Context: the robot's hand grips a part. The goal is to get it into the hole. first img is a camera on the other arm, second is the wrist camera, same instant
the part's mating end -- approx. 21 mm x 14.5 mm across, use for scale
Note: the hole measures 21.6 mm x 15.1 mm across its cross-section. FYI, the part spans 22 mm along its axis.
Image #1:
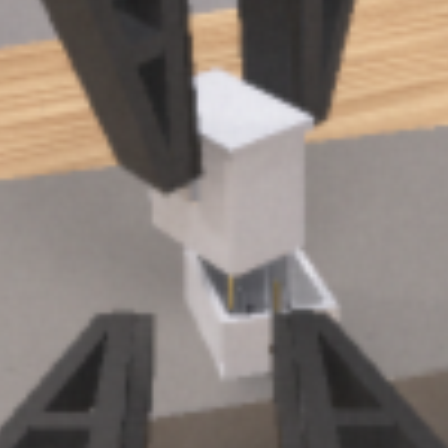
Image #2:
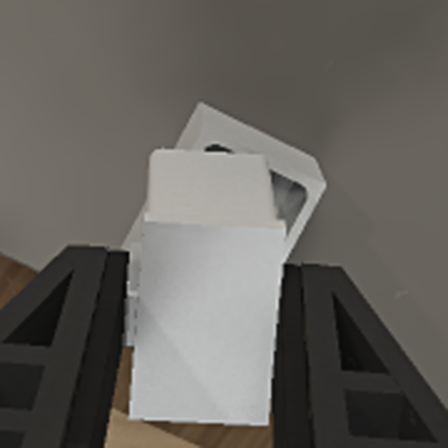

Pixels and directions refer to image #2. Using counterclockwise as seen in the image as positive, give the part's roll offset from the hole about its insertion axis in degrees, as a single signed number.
23.5

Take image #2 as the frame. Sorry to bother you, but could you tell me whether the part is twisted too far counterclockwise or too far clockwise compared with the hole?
Counterclockwise

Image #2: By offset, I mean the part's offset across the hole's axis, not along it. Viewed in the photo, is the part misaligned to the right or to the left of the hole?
Left

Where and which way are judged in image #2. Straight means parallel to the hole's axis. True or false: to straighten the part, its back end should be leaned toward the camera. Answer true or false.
true

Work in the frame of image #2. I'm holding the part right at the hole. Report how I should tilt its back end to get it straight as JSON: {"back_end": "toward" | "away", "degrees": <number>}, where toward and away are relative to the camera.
{"back_end": "toward", "degrees": 2.0}

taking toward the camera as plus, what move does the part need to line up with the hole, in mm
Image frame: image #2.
-4 mm

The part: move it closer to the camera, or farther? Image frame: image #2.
Farther

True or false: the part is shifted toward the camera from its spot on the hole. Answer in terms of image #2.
True

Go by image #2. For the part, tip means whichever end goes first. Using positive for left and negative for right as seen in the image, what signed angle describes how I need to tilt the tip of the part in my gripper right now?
3.3°

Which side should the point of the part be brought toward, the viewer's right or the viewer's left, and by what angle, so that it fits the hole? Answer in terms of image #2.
The viewer's left, 3.3°

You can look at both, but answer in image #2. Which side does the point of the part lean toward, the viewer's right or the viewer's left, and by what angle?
The viewer's right, 3.3°
